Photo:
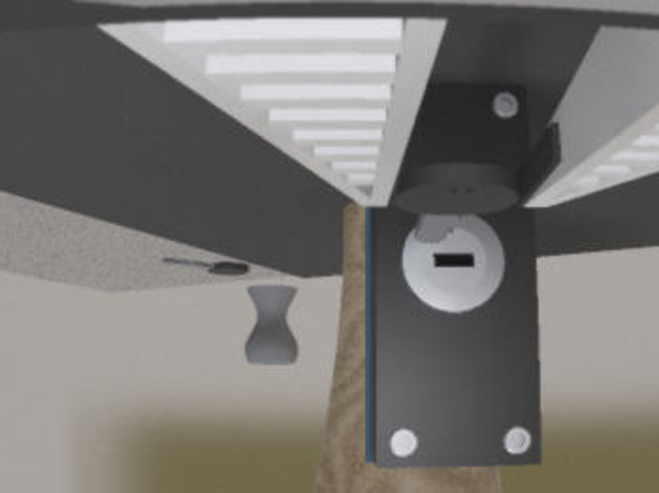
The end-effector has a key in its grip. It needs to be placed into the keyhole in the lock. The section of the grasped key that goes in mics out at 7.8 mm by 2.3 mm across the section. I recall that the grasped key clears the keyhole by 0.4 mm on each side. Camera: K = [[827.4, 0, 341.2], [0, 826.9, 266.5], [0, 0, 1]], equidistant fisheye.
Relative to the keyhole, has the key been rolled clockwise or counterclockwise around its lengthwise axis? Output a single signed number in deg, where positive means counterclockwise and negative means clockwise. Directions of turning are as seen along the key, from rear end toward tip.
0
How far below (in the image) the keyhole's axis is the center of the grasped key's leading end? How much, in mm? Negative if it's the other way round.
-4.6
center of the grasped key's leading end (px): (432, 238)
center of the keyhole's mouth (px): (453, 260)
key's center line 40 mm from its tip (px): (458, 186)
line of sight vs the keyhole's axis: 13°
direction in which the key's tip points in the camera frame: [0.00, 0.18, 0.98]
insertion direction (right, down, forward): [0.00, 0.18, 0.98]
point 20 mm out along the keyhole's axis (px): (468, 240)
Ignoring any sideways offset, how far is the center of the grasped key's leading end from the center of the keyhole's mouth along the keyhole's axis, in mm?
Can't tell exactly when looking along the axis: probably 0 to 6 mm. A side view would settle it.
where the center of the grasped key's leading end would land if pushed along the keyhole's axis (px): (432, 238)
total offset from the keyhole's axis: 6.5 mm
